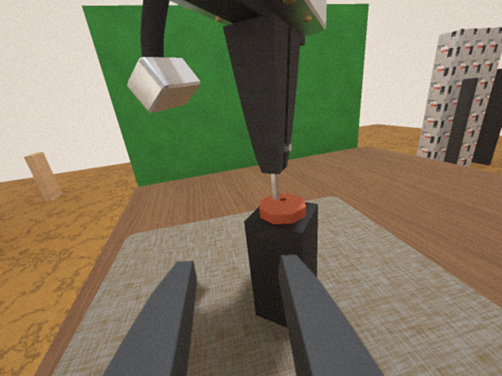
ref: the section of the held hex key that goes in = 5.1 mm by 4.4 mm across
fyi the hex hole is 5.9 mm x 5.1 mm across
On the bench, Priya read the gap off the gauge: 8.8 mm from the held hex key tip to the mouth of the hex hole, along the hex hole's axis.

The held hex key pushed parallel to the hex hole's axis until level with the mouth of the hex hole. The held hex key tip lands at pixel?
(276, 209)
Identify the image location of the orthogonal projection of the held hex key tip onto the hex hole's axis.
(282, 189)
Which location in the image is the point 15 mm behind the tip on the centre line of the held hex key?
(274, 177)
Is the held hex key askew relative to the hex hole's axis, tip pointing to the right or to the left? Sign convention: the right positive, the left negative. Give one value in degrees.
1.1
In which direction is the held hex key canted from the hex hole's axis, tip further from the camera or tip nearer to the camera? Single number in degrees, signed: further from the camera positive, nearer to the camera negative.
-2.3
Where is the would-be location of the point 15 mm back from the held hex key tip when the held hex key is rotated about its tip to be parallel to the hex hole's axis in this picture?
(274, 177)
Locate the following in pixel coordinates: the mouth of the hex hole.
(282, 199)
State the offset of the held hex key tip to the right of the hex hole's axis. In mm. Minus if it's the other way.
-4.8
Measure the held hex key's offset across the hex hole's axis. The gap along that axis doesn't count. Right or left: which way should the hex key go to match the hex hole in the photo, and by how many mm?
Right, 4.8 mm
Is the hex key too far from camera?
No
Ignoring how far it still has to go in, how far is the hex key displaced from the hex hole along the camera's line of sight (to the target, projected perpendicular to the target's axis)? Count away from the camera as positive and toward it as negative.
-16.2 mm
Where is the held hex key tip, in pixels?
(276, 198)
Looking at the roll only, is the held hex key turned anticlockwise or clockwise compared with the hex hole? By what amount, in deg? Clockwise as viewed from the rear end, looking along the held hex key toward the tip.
Hard to tell from this view: somewhere between 33.0° clockwise and 29.0° anticlockwise. A closer look or another angle would help.
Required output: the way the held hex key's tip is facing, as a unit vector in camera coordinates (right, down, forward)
[0.11, 0.94, 0.33]
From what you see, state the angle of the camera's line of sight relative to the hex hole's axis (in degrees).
64.5°
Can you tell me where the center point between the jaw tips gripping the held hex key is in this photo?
(274, 171)
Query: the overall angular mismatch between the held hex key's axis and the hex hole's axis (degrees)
2.6°
